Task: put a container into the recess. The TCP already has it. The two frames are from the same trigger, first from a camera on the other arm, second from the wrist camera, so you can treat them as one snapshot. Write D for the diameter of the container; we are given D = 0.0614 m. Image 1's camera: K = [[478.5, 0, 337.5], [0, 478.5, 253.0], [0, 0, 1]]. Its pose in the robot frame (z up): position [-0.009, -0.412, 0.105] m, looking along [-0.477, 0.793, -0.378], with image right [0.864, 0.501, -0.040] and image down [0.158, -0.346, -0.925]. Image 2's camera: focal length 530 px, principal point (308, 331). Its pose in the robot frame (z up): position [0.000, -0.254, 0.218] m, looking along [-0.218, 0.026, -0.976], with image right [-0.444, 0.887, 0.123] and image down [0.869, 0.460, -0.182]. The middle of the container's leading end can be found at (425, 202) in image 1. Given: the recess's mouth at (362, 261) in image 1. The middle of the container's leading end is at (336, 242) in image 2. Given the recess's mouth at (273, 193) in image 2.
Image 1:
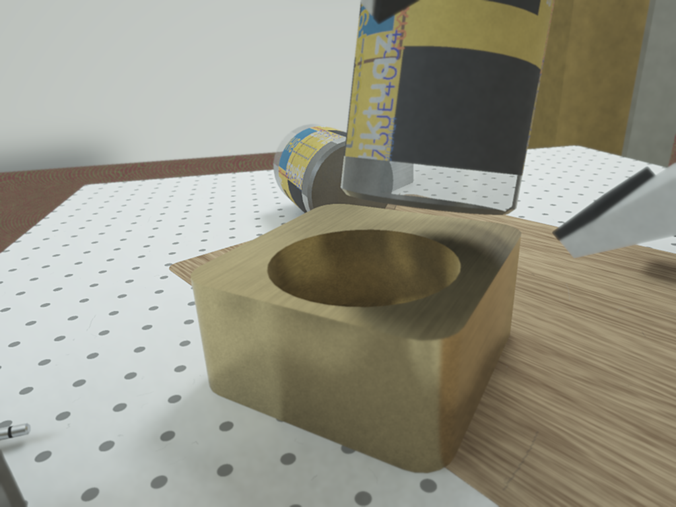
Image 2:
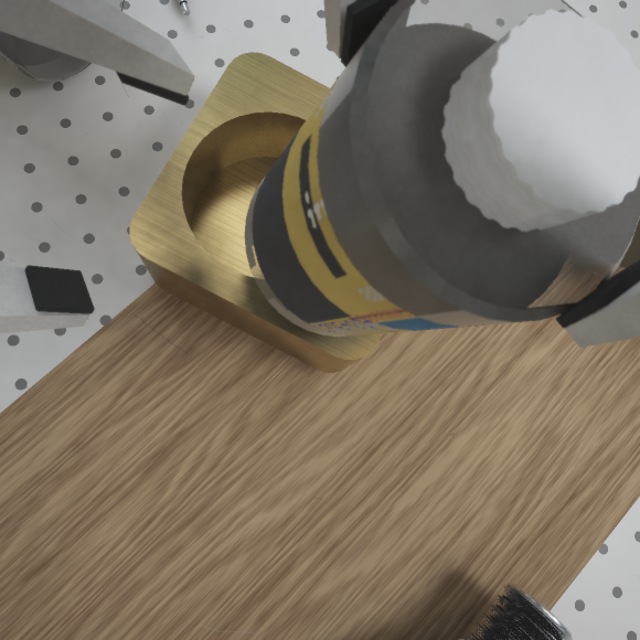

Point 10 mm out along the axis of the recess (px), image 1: (362, 233)
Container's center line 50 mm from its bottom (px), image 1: (446, 54)
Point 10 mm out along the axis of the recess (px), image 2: (274, 180)
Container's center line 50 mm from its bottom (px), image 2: (413, 200)
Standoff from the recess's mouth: 14.0 mm
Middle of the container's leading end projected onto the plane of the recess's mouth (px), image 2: (329, 256)
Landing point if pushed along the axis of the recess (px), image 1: (424, 239)

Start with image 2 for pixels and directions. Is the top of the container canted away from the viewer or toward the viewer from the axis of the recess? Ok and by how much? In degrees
Toward, 5°

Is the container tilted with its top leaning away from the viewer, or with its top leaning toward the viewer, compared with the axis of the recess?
Toward

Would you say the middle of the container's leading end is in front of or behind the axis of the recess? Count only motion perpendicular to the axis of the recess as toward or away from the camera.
In front

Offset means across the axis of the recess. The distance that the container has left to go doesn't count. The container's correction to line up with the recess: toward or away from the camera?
Away

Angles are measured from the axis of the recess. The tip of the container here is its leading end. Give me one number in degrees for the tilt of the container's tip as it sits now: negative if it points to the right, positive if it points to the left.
+13°

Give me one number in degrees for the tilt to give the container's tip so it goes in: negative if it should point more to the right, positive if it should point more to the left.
-13°
